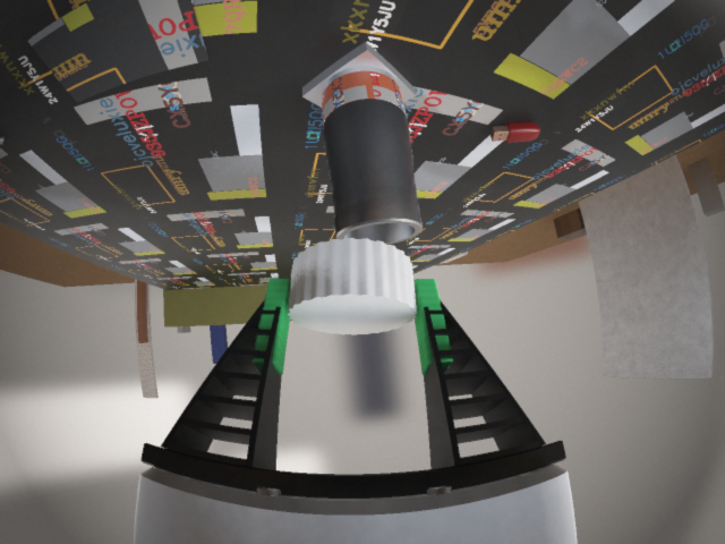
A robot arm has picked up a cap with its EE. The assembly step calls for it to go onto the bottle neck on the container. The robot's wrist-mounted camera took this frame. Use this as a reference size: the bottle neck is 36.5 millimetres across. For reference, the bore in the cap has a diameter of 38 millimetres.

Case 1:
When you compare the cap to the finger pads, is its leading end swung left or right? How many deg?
0°
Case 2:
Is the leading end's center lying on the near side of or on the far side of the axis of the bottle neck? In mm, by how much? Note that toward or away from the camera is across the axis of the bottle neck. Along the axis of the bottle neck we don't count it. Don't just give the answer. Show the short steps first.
Leading end at [352, 271], bottle neck at [379, 235]
Gap along the axis ≈ 16.3 mm
Pushed straight on, it lands at [348, 228]
Its miss has a component of 10.5 px to the near side
Scale that way ≈ 0.74 px/mm
Offset = 10.5 / 0.74 = 14.2 mm
Final answer: near side, 14.2 mm
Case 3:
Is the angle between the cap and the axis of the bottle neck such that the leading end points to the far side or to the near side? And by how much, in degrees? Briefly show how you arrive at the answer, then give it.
If it were straight, the cap would be seen about 80° from end-on
It's seen about 63° from end-on
Its rear end leans 80 - 63 = 17° to the near side, so its leading end points to the far side
Final answer: far side, 17°
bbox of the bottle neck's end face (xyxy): [338, 220, 420, 246]
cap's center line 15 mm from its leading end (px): [352, 310]
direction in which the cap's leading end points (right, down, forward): [-0.01, -0.89, 0.45]
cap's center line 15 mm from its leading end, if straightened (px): [356, 312]
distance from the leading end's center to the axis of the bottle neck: 18.6 mm
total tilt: 18°
